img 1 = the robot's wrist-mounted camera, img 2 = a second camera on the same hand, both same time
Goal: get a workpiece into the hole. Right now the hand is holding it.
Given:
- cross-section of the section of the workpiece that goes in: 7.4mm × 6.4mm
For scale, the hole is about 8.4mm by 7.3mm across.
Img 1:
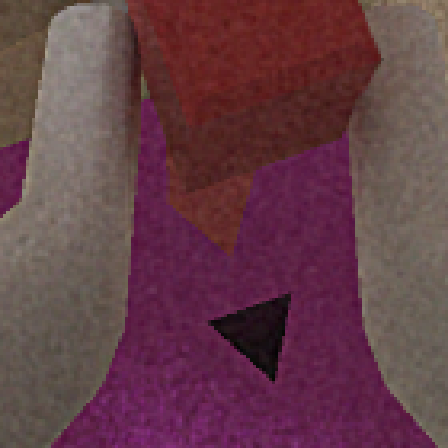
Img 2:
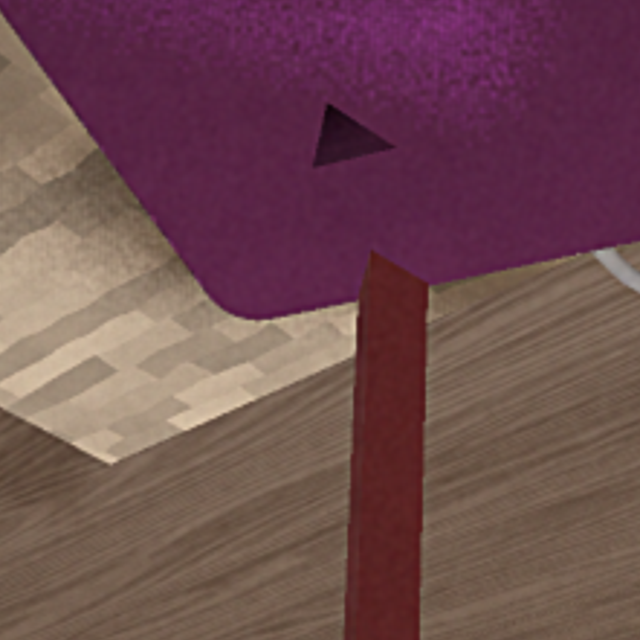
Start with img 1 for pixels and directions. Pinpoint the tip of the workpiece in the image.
(214, 211)
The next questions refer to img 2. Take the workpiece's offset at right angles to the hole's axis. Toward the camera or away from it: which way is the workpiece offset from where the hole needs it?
Away
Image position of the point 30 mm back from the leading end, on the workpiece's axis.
(375, 558)
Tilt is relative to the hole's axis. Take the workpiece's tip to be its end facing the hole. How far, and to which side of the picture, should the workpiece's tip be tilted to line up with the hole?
2° to the left
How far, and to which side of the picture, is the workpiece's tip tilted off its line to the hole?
2° to the right
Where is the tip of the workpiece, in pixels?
(385, 275)
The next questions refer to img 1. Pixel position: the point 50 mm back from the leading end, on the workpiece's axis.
(231, 112)
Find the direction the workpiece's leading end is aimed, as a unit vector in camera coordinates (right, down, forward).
[-0.04, 0.29, 0.96]
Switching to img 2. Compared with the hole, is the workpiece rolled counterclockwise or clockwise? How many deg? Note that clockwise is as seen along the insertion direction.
Counterclockwise, 1°
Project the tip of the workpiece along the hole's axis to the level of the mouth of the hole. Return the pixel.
(385, 214)
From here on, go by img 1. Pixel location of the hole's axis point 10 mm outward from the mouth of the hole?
(258, 323)
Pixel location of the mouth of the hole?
(257, 332)
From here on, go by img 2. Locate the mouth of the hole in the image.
(345, 140)
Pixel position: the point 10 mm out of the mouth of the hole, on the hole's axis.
(344, 234)
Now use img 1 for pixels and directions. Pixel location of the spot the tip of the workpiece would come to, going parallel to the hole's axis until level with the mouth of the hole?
(215, 222)
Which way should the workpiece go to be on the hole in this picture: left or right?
right
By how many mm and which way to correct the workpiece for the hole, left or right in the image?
4 mm right
